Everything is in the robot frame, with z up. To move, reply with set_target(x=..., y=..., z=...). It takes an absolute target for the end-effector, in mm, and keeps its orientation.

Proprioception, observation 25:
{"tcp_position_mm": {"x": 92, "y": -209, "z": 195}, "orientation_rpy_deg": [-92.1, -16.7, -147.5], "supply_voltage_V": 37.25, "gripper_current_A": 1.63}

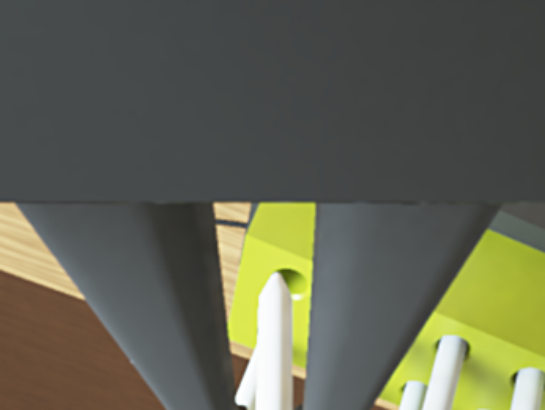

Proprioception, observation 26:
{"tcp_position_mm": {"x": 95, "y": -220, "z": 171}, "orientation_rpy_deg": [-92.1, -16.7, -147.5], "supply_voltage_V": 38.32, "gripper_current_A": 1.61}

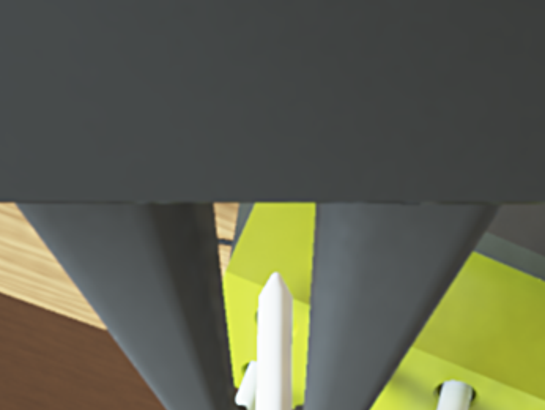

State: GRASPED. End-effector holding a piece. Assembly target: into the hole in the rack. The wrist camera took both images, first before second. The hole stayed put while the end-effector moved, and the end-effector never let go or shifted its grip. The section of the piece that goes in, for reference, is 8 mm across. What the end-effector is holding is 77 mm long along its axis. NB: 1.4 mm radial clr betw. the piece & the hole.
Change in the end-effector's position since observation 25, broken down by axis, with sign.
{"x": 3, "y": -11, "z": -24}
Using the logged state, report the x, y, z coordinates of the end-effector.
{"x": 95, "y": -220, "z": 171}
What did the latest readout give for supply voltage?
38.32 V
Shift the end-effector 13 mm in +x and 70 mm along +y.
set_target(x=108, y=-150, z=171)
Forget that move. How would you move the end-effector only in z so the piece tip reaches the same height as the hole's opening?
set_target(x=95, y=-220, z=171)
